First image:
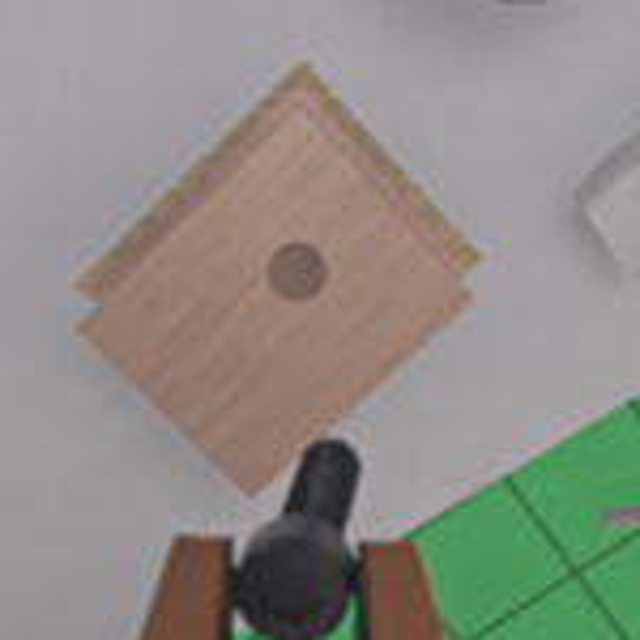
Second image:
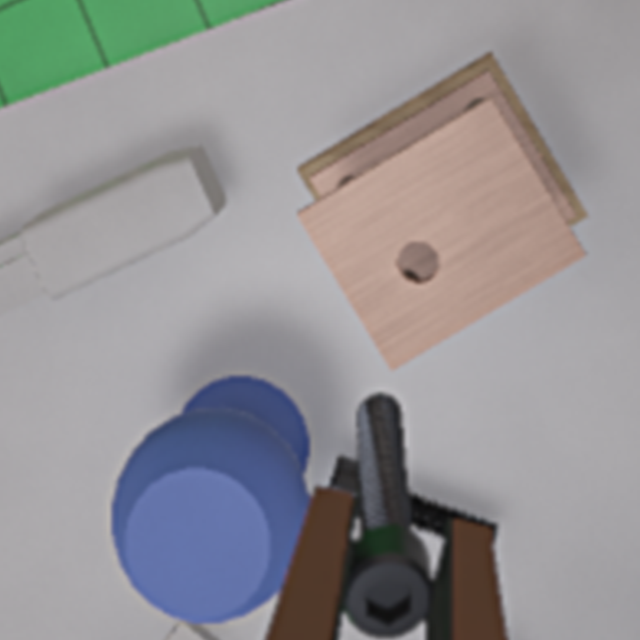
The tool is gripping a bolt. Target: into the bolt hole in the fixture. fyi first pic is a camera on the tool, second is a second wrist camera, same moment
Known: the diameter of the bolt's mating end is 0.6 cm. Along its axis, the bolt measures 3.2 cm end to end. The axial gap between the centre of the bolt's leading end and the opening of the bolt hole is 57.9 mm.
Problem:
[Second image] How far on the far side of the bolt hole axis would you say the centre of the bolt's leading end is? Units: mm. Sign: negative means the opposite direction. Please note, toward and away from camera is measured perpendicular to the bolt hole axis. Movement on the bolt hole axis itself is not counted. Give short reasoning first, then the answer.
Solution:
The second image: leading end at [379, 413], bolt hole at [418, 262]
The first image: leading end at [330, 466], bolt hole at [297, 271]
Let g be the gap along the axis, d the offset away from the second image's camera, and s the offset to the right in the second image
s ≈ -3.2 mm
In the second image it looks 18.1 mm out along the axis: 0.38 g + 0.93 d + 0.02 s = 18.1
In the first image it looks 17.5 mm out along the axis: 0.24 g - 0.96 d + 0.14 s = 17.5
Solving: g = 58.0 mm, d = -4.2 mm
So: -4.2
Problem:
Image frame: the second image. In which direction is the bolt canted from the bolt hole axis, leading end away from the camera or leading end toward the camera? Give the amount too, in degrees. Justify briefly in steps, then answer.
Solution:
If it were straight, the bolt would be seen about 28° from end-on
It's seen about 32° from end-on
Its rear end leans 32 - 28 = 4° away from the camera, so its leading end points toward the camera
So: toward, 4°
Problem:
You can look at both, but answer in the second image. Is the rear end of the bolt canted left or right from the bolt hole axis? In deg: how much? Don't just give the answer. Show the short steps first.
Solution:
Leading end at [379, 413]
30 mm back along its center line: [387, 587]
If it were straight, that would be at [359, 568]
The difference has a component of 29.7 px right
At about 9.83 px/mm, that's 29.7 / 9.83 = 3.0 mm
Its rear end leans asin(3.0 / 30) = 6° that way, so its leading end points left
So: right, 6°
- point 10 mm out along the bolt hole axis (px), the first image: [296, 292]
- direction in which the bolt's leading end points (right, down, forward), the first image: [0.09, -0.43, 0.90]
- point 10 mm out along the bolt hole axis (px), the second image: [416, 286]
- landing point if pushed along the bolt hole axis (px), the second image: [402, 237]
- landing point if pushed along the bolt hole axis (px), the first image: [326, 300]
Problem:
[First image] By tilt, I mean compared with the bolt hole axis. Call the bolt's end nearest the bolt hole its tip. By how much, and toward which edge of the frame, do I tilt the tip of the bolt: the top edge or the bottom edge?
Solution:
3° toward the top edge
